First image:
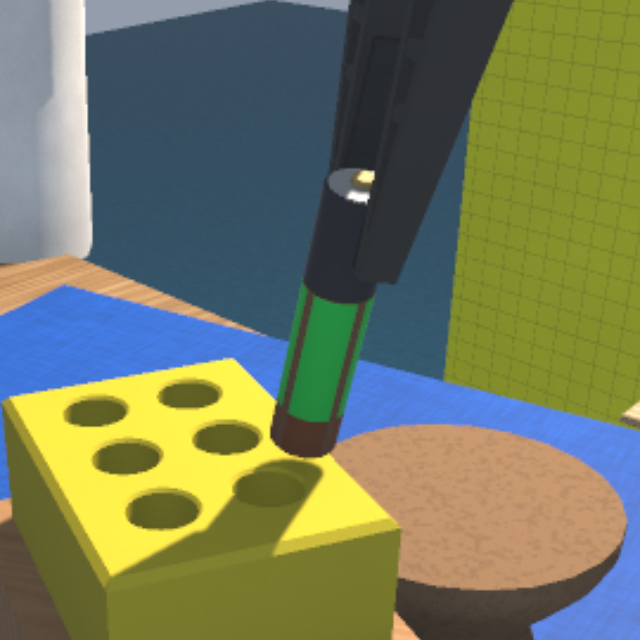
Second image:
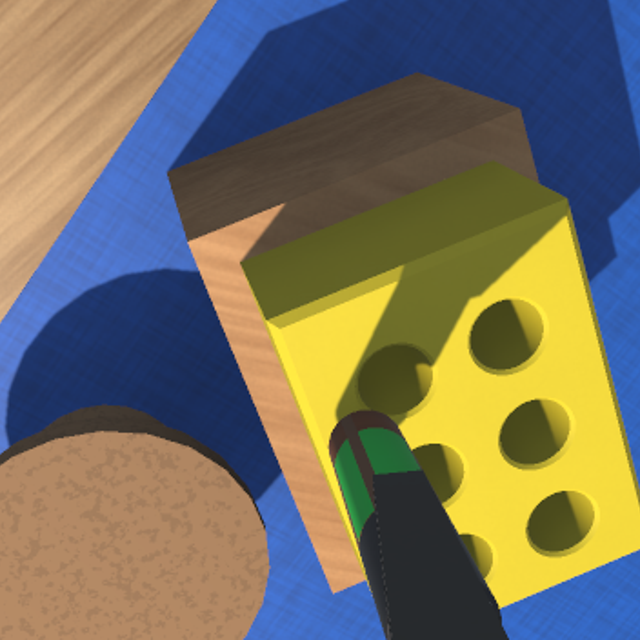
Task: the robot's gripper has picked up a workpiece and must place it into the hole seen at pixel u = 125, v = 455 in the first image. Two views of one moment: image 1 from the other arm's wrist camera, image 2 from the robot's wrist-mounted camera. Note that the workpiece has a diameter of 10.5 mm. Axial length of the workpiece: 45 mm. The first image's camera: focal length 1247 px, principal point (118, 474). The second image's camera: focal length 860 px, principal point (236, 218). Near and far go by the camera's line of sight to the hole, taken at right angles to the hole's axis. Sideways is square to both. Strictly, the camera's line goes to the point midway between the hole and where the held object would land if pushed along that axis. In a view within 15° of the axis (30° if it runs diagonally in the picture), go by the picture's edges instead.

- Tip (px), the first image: (302, 438)
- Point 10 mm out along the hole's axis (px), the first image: (123, 400)
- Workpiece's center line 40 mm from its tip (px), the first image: (356, 211)
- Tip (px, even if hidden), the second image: (365, 445)
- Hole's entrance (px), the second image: (537, 434)
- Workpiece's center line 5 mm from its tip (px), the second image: (371, 459)
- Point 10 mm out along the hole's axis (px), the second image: (571, 471)
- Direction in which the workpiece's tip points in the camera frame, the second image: [-0.01, -0.11, 0.99]
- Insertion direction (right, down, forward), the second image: [-0.15, -0.28, 0.95]
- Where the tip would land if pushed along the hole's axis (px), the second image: (356, 428)
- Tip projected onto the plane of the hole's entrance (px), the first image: (301, 463)
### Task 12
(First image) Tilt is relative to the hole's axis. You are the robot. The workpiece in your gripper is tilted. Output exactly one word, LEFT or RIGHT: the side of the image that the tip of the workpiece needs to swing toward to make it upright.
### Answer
RIGHT
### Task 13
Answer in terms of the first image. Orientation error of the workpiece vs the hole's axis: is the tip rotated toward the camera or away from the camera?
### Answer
Away
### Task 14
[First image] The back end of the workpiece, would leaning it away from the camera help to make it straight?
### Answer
Yes
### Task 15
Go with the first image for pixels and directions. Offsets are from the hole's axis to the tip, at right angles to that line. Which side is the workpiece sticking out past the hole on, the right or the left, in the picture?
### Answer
right
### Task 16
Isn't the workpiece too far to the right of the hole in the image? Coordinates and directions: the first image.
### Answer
Yes
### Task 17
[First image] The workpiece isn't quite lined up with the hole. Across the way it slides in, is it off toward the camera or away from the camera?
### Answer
toward
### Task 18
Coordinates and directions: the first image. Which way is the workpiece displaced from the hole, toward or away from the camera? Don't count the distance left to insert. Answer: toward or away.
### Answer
toward
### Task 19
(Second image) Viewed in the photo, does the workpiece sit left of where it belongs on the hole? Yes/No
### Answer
Yes
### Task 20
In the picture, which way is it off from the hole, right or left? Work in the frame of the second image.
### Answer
left
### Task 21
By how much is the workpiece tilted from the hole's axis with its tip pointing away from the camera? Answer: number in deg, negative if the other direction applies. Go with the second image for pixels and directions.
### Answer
13
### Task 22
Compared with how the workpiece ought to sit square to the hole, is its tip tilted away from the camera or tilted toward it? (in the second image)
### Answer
Away from the camera
